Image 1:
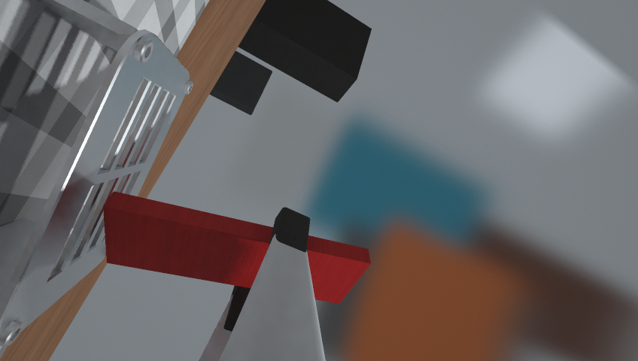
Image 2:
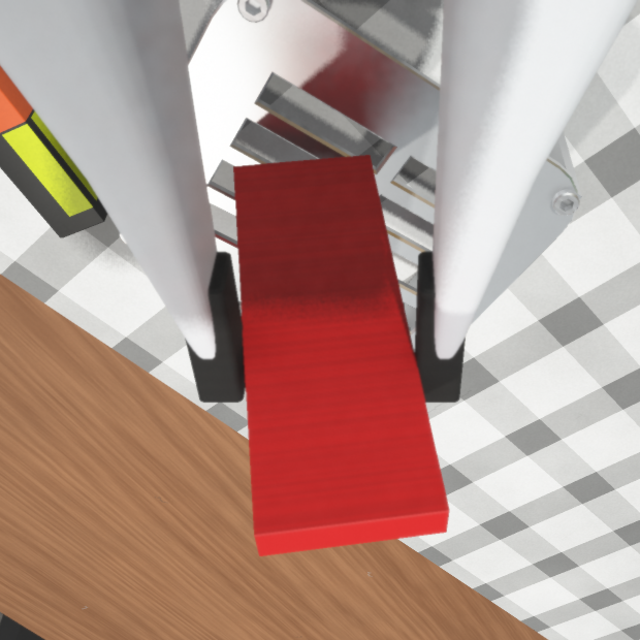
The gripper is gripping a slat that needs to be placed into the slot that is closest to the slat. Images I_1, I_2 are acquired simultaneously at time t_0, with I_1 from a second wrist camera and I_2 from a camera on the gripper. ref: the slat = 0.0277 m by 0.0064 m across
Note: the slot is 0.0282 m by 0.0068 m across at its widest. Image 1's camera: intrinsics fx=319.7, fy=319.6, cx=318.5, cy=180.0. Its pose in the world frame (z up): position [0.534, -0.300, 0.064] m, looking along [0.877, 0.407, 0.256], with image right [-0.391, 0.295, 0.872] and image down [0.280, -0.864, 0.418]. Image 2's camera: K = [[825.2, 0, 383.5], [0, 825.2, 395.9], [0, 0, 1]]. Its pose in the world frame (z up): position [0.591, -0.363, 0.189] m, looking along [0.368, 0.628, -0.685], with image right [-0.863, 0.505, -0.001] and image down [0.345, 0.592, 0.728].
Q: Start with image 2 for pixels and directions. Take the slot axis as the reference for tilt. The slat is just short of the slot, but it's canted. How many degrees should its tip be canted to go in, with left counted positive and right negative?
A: -9°
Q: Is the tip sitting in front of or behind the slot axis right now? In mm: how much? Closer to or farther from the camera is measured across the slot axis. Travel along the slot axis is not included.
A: in front, 2 mm
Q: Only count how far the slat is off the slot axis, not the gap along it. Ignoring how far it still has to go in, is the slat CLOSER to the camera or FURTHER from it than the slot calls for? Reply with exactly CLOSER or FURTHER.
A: CLOSER
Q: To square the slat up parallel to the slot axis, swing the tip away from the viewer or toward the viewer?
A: away
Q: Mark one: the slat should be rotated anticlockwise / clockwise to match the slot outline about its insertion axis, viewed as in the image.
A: clockwise
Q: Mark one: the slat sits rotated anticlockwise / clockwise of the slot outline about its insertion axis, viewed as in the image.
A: anticlockwise
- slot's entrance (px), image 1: [94, 220]
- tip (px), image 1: [109, 229]
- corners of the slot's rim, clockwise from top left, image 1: [109, 181], [117, 178], [81, 256], [70, 264]
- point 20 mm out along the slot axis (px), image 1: [158, 243]
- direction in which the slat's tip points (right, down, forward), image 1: [-0.94, -0.26, -0.24]
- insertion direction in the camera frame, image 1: [-0.87, -0.42, -0.26]
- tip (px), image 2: [303, 172]
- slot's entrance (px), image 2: [299, 166]
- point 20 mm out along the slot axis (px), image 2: [292, 222]
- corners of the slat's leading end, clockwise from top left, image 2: [233, 165], [369, 154], [370, 179], [237, 191]
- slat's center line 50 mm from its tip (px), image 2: [328, 355]
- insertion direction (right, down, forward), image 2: [0.00, -0.73, 0.69]
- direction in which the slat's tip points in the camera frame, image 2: [-0.15, -0.78, 0.61]
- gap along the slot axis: 5 mm
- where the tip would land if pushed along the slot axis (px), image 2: [304, 158]
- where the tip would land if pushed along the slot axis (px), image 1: [91, 222]
